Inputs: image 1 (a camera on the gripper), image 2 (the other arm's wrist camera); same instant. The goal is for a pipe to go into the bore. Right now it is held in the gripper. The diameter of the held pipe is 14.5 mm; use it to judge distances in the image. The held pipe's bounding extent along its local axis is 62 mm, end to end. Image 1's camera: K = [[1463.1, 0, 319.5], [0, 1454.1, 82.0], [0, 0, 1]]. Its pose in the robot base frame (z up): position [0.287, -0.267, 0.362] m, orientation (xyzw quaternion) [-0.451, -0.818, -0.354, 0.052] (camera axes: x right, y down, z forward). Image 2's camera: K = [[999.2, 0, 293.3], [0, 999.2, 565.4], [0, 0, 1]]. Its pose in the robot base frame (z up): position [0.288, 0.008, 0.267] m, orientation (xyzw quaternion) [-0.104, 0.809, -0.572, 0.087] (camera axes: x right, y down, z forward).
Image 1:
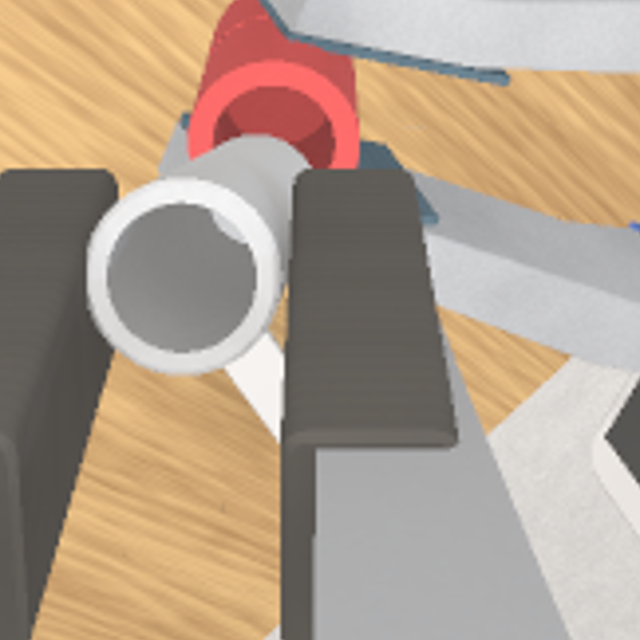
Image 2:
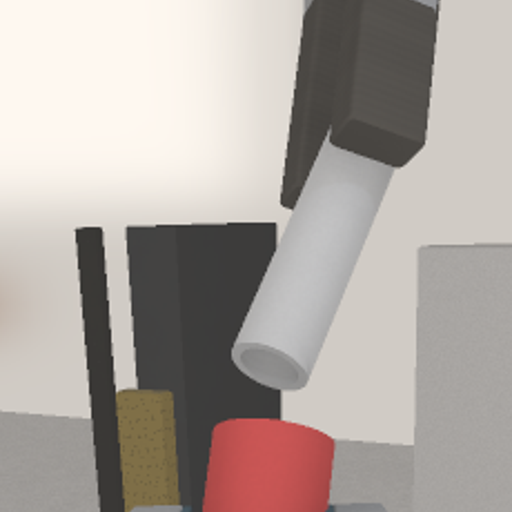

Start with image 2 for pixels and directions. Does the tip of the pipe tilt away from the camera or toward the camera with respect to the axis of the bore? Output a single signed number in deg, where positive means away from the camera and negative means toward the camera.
-8

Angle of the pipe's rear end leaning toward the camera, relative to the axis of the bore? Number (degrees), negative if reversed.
-8

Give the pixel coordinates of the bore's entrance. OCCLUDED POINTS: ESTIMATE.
(274, 438)

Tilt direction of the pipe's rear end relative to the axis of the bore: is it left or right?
Right

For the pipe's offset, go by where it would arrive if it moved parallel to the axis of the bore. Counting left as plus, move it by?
-2 mm

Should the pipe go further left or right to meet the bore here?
right

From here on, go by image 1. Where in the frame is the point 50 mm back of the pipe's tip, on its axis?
(201, 256)

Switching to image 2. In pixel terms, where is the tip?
(269, 367)

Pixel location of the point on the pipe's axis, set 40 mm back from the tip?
(344, 190)

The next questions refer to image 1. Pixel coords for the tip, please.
(255, 197)

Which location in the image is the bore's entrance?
(273, 143)

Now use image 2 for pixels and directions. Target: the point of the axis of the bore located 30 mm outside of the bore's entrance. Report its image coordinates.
(294, 277)

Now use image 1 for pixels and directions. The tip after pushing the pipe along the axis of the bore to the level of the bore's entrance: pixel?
(260, 158)

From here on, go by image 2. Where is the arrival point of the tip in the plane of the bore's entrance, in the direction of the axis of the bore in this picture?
(260, 438)

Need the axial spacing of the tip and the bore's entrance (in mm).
13 mm

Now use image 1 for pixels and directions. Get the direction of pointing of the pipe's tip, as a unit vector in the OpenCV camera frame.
[0.04, -0.02, 1.00]

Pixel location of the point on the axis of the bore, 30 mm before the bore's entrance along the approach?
(264, 239)
